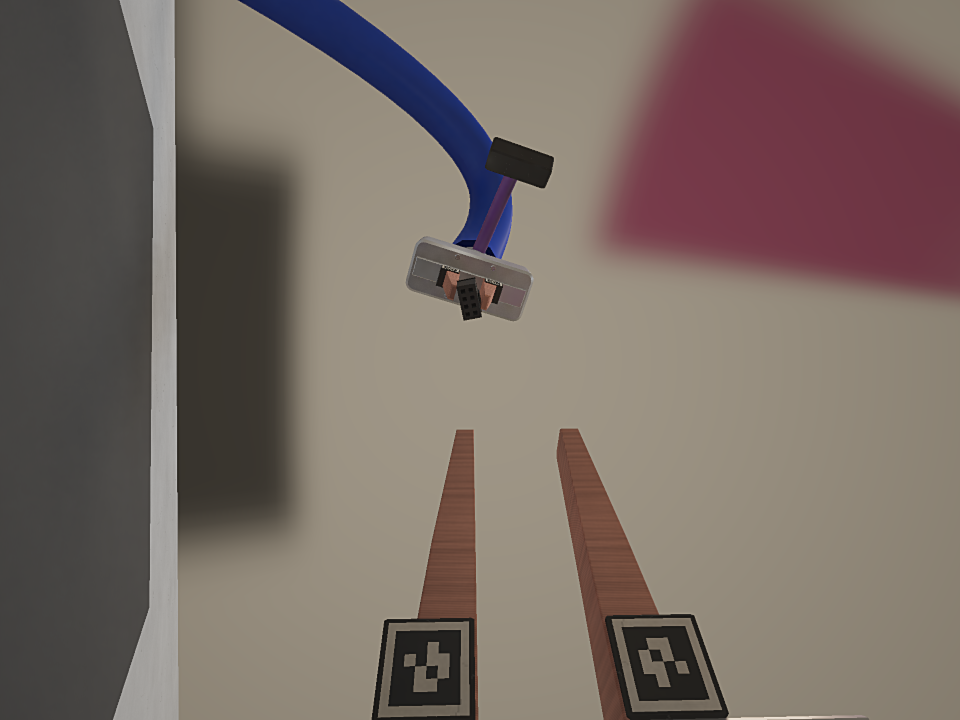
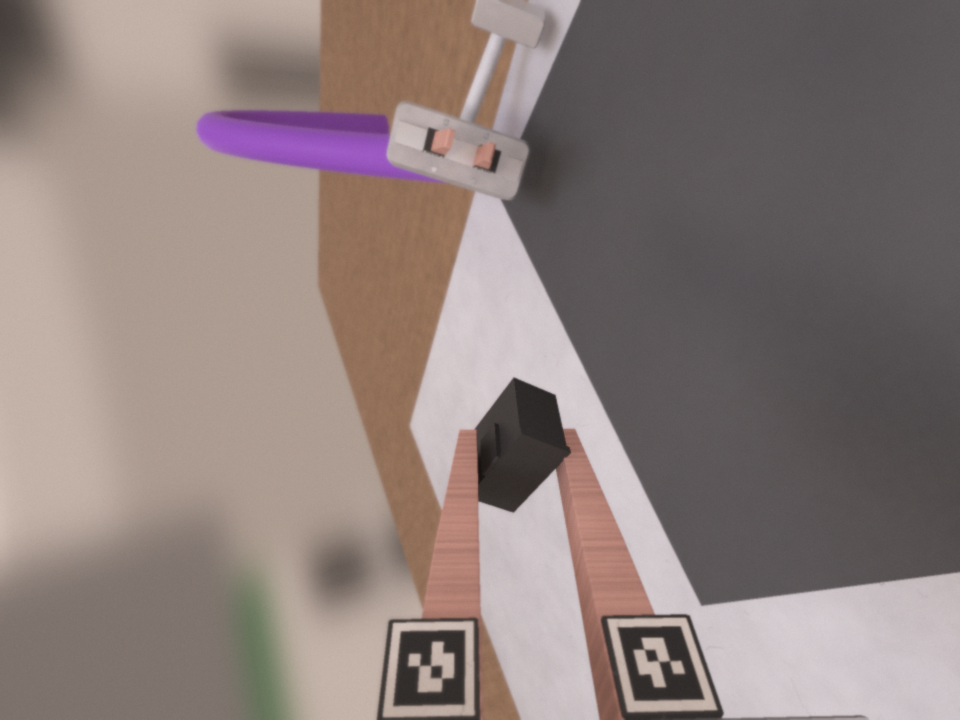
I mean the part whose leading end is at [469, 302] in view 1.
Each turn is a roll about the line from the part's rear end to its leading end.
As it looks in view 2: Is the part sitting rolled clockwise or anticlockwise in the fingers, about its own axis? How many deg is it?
clockwise, 28 deg
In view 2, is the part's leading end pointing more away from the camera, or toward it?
away
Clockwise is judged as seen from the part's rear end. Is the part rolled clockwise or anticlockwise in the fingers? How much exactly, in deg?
clockwise, 28 deg
